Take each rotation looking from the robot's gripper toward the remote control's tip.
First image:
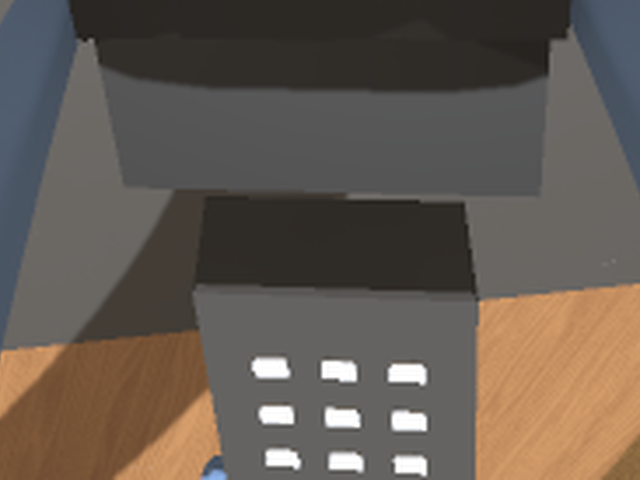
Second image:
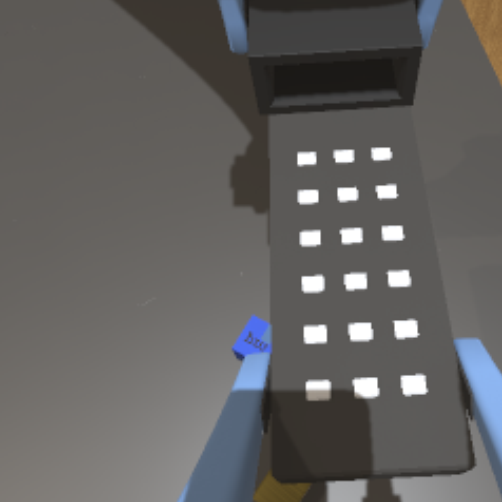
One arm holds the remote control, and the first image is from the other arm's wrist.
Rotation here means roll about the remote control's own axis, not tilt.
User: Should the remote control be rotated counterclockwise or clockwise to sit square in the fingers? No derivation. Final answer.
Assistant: counterclockwise
